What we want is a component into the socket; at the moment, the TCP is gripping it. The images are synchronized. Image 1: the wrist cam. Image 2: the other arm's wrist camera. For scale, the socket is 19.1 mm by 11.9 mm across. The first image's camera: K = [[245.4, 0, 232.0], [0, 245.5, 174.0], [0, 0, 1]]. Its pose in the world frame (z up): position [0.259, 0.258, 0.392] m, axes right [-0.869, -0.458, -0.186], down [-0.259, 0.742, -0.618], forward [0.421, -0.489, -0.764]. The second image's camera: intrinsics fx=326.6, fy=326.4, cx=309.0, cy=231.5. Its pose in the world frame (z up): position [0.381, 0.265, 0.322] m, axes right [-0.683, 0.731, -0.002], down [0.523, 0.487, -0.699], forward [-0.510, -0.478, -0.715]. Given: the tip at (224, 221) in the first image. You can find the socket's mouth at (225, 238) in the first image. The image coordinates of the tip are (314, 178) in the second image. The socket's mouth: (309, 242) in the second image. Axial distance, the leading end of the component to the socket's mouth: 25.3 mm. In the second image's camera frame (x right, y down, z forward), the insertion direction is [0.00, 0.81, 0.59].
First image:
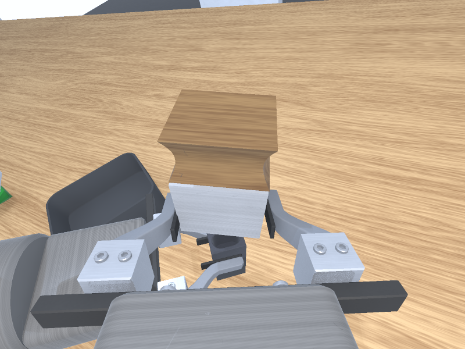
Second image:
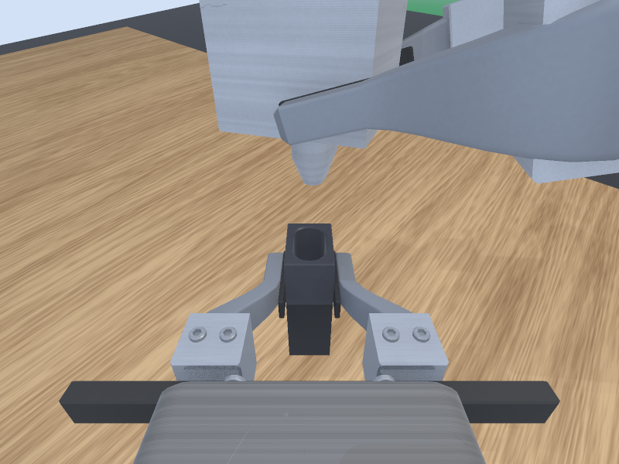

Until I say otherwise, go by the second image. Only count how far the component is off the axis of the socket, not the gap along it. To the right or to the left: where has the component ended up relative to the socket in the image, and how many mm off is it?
To the right, 1.7 mm

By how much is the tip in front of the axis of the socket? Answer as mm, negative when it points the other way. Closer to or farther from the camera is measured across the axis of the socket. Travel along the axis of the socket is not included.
-0.1

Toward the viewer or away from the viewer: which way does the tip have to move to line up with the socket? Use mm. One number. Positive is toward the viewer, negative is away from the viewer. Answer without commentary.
0.1

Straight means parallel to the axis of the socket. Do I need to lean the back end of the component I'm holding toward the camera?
Yes.

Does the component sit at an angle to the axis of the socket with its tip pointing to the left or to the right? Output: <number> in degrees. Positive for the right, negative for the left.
0.1

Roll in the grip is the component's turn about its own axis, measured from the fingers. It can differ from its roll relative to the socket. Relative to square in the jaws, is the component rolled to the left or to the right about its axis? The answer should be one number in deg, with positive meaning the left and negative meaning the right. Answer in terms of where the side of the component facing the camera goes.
8.4

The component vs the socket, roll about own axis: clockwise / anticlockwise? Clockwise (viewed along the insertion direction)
Clockwise
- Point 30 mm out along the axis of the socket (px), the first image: (223, 215)
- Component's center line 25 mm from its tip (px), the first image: (224, 197)
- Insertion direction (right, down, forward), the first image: [0.03, 0.66, 0.75]
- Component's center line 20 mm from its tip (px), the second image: (315, 113)
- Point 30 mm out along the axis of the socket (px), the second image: (309, 165)
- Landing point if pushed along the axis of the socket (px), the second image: (314, 242)
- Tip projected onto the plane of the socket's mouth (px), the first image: (226, 240)
